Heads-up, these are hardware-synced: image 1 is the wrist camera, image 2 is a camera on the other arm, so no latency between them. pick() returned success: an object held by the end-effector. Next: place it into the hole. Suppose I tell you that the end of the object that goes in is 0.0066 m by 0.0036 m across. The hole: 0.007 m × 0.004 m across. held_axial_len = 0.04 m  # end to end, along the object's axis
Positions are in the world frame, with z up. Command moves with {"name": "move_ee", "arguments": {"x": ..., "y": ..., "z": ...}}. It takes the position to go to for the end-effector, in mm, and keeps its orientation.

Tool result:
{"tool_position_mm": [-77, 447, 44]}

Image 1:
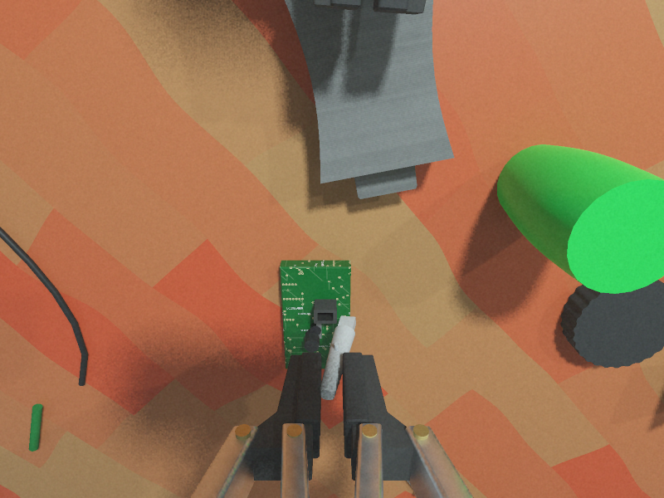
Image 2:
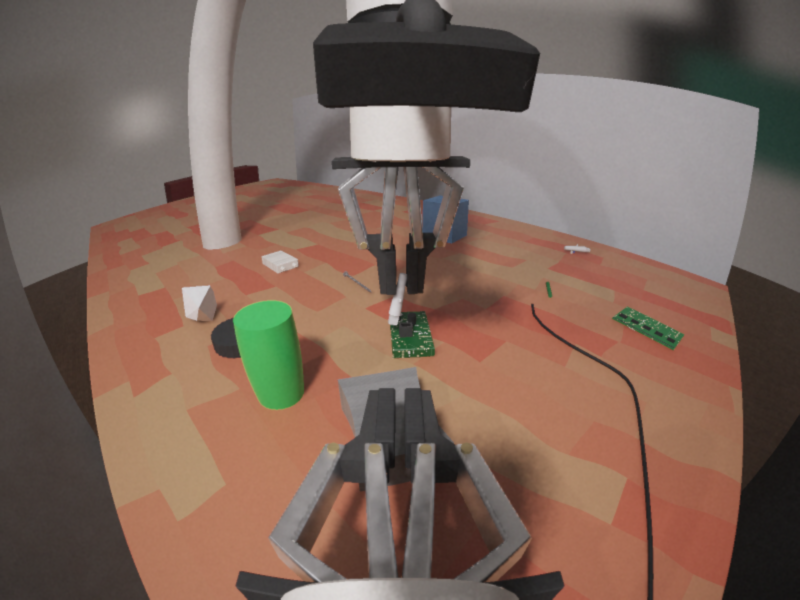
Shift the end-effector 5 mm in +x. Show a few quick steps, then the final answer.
Now at [-77, 447, 44]
Move by [5, 0, 0]
x: -77 + 5 = -72
y: 447 + 0 = 447
z: 44 + 0 = 44
=> {"name": "move_ee", "arguments": {"x": -72, "y": 447, "z": 44}}
